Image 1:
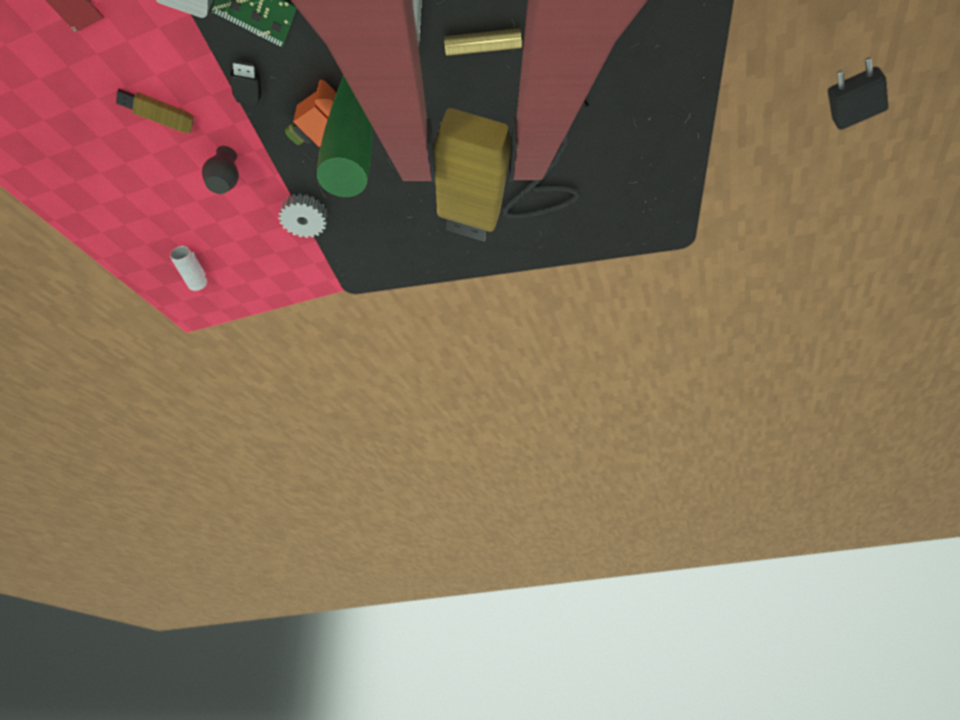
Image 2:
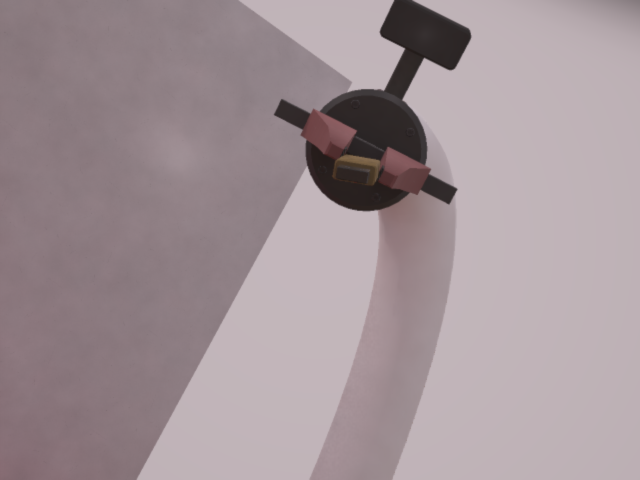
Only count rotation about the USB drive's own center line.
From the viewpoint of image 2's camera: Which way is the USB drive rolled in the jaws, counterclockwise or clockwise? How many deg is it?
counterclockwise, 17°

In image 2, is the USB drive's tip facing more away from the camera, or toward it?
toward
